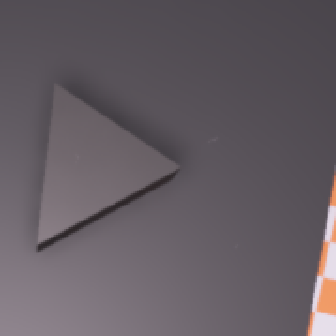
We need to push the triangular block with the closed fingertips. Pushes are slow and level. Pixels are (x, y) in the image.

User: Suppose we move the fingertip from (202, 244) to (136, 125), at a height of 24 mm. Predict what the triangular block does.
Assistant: It slides, and turns counterclockwise by about 60° (seen from above).
